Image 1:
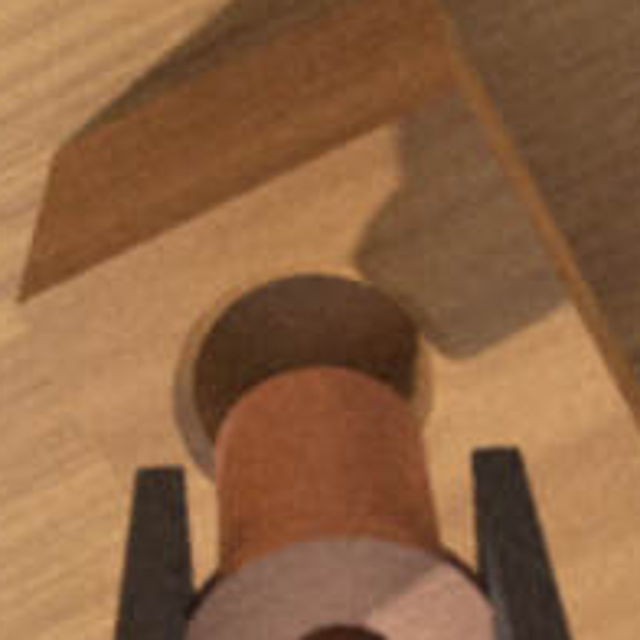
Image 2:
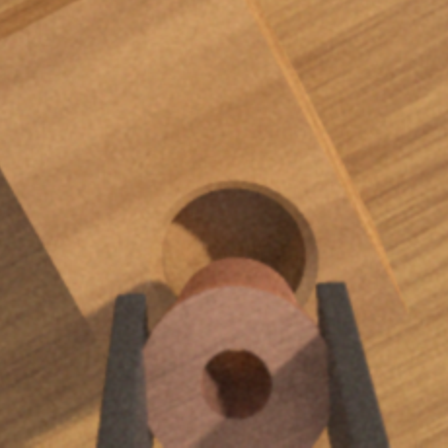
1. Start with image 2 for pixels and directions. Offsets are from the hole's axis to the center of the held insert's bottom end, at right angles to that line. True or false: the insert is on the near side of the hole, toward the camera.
False
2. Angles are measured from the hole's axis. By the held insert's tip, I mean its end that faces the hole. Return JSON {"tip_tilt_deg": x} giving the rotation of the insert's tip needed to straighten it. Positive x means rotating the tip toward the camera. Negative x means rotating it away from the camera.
{"tip_tilt_deg": 8}
